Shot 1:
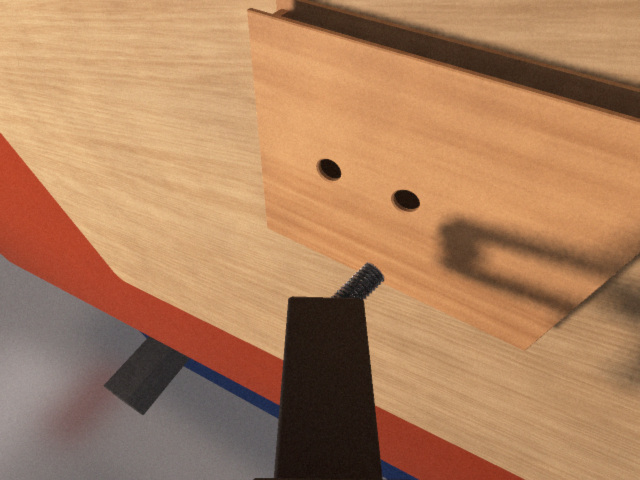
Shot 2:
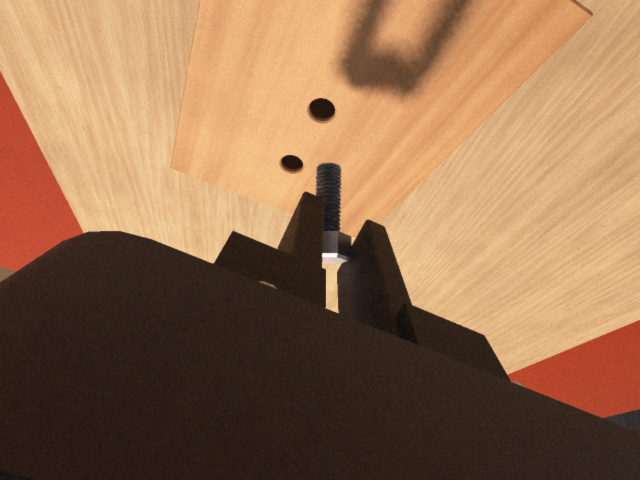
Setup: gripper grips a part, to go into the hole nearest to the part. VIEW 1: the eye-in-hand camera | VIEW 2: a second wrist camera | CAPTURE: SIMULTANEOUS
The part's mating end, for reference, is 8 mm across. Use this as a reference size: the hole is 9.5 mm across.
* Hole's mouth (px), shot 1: [405, 202]
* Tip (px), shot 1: [375, 271]
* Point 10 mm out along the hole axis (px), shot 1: [394, 220]
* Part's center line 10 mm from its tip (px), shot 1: [352, 293]
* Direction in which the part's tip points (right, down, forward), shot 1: [0.72, -0.63, 0.29]
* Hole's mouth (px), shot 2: [321, 110]
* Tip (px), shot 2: [328, 167]
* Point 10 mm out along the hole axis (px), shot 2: [318, 128]
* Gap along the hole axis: 27.8 mm
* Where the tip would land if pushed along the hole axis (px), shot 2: [337, 113]
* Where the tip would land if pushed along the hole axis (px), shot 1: [407, 214]
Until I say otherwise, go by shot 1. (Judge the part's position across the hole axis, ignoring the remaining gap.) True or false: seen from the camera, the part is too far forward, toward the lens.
False
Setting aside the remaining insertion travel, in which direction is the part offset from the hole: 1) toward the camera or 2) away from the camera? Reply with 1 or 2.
2
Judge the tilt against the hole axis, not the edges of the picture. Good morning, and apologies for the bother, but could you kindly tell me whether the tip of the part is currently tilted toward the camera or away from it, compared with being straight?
Toward
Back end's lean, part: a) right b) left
b
